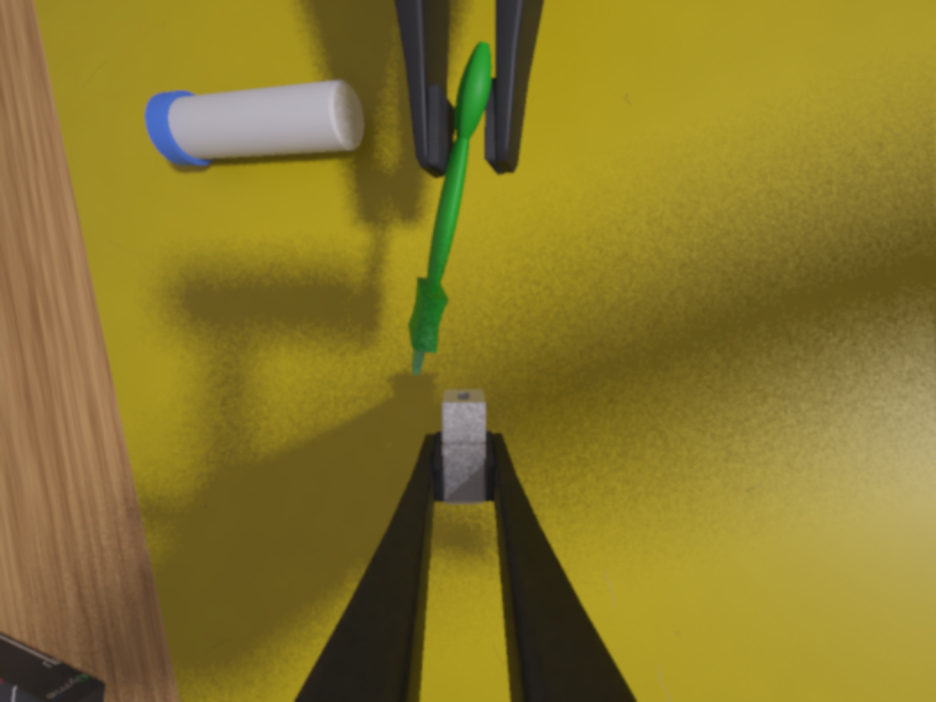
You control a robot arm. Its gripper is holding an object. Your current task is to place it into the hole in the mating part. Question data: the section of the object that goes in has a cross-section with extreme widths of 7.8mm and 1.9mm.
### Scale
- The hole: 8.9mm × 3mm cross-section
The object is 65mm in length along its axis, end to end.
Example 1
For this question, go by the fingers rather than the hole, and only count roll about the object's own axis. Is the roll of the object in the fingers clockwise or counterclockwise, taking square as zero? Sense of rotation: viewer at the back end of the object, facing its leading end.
Counterclockwise

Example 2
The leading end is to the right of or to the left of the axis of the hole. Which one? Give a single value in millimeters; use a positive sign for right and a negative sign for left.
-11.3

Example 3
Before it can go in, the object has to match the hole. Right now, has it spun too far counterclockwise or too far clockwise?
counterclockwise

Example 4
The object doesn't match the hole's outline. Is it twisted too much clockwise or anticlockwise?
anticlockwise

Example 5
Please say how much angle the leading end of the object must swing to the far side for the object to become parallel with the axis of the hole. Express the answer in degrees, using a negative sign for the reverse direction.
-15

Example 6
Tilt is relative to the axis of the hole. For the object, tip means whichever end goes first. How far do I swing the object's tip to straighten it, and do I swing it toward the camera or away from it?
15°, toward the camera
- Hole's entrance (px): (463, 395)
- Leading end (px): (414, 369)
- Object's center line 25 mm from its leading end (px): (437, 261)
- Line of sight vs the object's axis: 67 degrees
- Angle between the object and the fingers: 19 degrees
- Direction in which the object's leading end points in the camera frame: [-0.23, 0.91, 0.34]
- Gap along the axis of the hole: 7.2 mm
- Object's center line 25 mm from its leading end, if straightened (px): (413, 257)
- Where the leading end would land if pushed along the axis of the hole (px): (415, 400)
